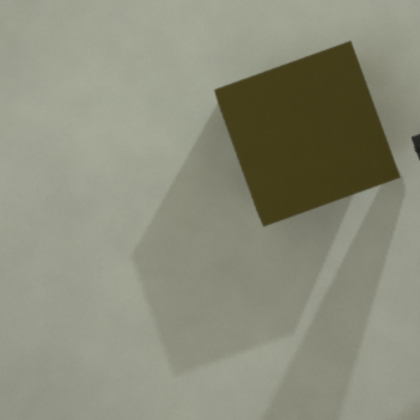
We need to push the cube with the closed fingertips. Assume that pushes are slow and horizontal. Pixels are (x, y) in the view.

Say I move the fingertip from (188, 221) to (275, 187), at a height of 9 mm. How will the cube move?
It slides, and turns counterclockwise by about 15° (seen from above).
